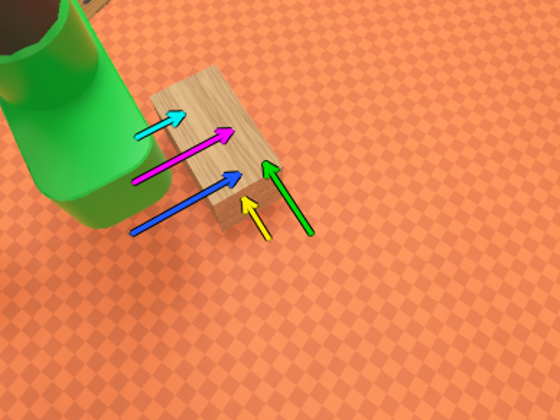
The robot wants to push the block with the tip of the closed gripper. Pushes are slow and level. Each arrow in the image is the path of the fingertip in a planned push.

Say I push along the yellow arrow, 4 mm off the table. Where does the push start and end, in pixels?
From [268, 238] to [244, 199]

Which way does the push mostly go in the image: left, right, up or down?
up

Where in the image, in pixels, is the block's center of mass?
[219, 149]

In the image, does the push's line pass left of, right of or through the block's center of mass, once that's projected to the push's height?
Through it

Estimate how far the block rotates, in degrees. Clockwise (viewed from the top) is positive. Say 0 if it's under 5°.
0
